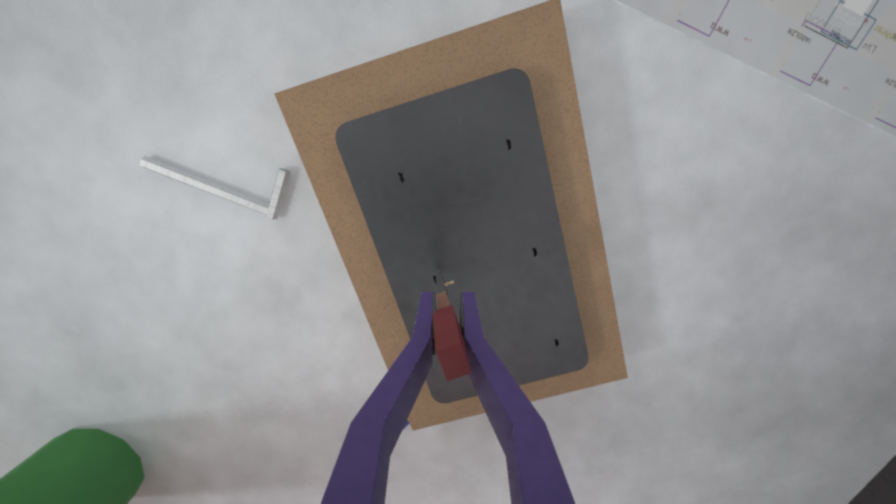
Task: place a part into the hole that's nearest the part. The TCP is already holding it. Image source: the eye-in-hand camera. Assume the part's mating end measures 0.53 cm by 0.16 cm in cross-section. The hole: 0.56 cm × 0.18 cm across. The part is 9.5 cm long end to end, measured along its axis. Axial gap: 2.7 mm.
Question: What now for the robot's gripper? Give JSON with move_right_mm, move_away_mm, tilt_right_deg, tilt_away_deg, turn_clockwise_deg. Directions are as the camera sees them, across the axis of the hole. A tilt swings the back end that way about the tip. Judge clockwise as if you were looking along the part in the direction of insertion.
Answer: {"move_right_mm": -1.7, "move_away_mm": 5.8, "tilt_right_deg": -4, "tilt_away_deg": 4, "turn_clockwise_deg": 2}

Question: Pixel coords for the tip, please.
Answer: (439, 272)

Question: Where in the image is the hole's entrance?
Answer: (435, 280)

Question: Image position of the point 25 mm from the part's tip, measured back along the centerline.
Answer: (441, 287)

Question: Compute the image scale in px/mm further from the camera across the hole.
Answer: 1.6

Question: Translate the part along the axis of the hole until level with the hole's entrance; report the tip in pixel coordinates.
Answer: (439, 270)

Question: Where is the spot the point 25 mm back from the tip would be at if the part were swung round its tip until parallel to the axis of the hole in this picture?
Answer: (438, 290)

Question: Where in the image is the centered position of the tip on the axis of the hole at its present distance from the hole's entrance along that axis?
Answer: (435, 281)
